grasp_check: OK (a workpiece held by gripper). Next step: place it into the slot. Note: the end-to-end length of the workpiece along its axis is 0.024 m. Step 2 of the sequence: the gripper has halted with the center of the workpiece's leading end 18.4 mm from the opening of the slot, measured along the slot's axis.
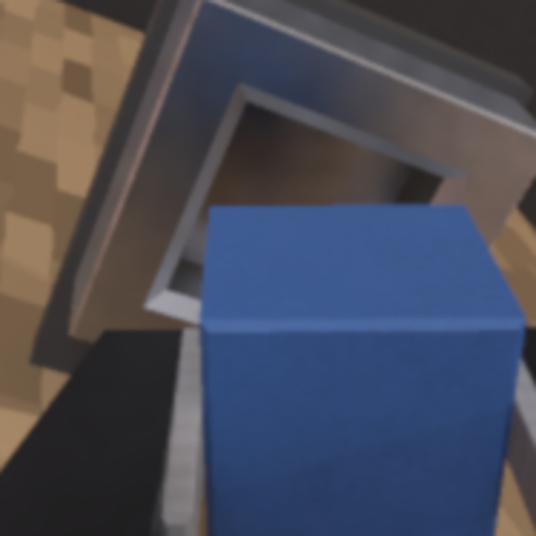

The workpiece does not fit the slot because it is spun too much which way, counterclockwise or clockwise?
counterclockwise

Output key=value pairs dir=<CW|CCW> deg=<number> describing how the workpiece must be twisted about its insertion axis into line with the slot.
dir=CW deg=23

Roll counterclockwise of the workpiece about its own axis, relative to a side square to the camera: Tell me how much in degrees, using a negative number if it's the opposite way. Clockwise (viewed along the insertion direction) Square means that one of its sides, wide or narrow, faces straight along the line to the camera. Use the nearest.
-10

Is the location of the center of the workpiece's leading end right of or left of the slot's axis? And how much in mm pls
0 mm

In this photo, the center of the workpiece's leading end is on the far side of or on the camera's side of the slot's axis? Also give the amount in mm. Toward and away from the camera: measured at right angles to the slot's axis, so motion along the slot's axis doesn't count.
Camera's side, 1 mm

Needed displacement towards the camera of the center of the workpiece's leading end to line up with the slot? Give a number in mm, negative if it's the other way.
-1

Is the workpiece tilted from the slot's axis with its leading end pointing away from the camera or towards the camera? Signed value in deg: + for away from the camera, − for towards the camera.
5

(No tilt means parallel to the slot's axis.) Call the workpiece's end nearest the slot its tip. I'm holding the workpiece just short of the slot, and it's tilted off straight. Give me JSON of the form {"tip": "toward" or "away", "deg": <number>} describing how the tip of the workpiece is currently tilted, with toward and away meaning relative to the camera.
{"tip": "away", "deg": 5}

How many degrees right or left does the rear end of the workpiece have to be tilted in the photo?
4° right.

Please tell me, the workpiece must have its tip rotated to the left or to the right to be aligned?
To the left.
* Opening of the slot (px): (305, 242)
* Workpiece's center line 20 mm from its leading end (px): (351, 429)
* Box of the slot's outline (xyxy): [165, 106, 449, 357]
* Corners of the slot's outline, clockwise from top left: (248, 106), (449, 184), (353, 357), (165, 298)
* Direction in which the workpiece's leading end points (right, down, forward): [-0.01, -0.47, 0.88]
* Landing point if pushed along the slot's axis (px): (306, 233)
